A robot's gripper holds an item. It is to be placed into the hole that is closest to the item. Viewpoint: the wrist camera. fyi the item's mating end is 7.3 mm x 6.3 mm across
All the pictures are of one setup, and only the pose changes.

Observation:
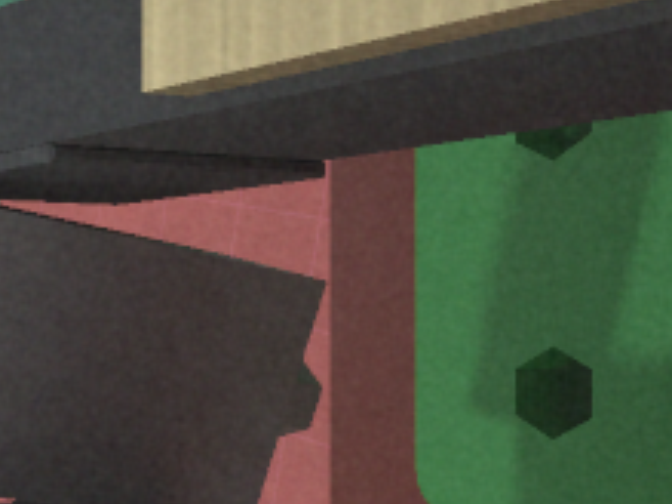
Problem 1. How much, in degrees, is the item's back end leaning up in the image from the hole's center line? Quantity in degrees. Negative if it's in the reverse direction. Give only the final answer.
+8

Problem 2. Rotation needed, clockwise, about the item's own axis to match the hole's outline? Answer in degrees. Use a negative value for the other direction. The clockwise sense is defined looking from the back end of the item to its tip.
-14

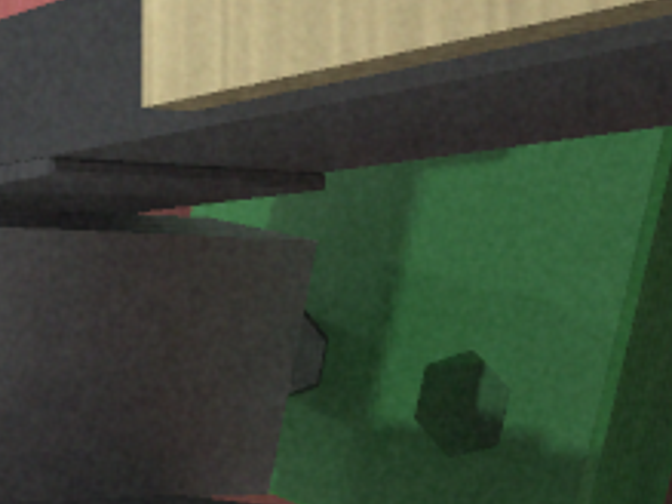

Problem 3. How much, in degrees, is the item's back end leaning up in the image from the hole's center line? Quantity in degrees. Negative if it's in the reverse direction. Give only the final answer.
0

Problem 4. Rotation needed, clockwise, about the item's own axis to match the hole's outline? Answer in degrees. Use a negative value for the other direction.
0

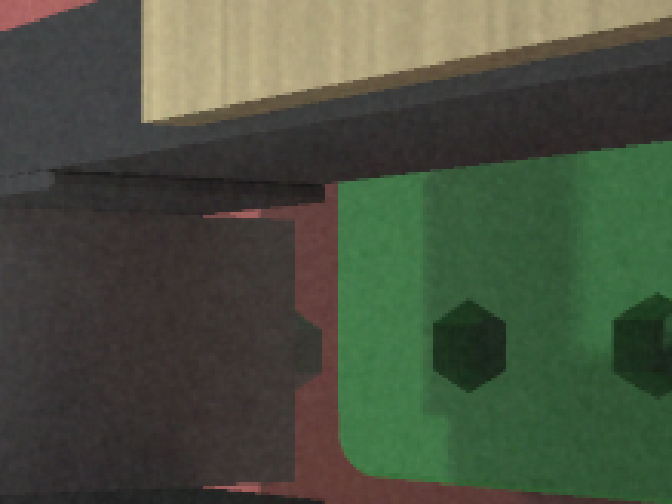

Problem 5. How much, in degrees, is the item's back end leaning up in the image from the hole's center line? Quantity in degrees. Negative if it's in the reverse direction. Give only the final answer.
0

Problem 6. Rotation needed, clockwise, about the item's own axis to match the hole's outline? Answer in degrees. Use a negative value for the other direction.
0
